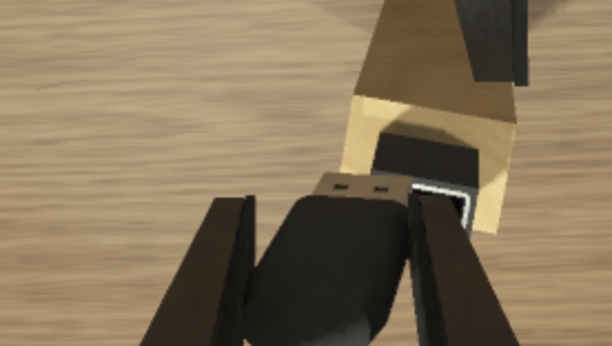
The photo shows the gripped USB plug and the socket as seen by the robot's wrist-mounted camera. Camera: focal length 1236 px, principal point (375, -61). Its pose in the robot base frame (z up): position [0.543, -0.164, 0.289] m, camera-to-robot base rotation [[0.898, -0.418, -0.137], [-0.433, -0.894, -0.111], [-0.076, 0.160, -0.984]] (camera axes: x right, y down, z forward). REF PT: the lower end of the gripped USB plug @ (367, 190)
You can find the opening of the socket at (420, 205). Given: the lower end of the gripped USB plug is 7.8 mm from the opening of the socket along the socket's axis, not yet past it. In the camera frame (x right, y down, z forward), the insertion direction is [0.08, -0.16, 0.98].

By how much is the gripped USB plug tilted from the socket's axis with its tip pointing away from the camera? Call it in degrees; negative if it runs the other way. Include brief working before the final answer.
Tip at (367, 190)
30 mm back along its center line: (325, 283)
If it were straight, that would be at (345, 287)
The difference has a component of 0.6 px toward the camera
At about 8.51 px/mm, that's 0.6 / 8.51 = 0.1 mm
Its tail end leans asin(0.1 / 30) = 0° that way
Answer: 0
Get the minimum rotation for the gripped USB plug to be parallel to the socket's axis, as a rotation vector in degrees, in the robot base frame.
[3, 3, 0]
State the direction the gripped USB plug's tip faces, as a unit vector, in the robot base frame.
[0.06, -0.04, -1.00]
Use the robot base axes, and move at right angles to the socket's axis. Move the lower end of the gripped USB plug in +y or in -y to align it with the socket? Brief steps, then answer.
Move right ≈ 7.5 mm, along [0.82, -0.57, 0.00]
Move away from the camera ≈ 3.9 mm, along [-0.57, -0.82, 0.00]
y: 7.5 × -0.57 + 3.9 × -0.82 = -7.5 mm
Answer: -y
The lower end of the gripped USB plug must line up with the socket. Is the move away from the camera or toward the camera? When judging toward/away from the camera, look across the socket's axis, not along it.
away
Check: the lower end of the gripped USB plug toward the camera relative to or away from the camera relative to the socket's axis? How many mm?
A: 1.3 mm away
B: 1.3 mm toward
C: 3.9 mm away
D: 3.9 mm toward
D
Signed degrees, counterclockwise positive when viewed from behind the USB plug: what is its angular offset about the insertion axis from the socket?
+9
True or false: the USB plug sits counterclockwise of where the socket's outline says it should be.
True.
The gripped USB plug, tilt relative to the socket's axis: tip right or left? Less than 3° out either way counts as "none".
right
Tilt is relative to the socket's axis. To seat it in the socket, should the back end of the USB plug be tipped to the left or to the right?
right
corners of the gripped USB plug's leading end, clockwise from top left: (323, 171), (412, 176), (411, 208), (323, 203)
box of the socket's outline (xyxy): [374, 181, 466, 229]
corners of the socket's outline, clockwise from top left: (379, 181), (466, 197), (460, 229), (374, 213)
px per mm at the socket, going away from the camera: 6.8
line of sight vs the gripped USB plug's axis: 22°
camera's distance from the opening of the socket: 17.8 cm
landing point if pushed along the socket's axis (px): (372, 170)
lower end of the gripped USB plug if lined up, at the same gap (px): (417, 227)
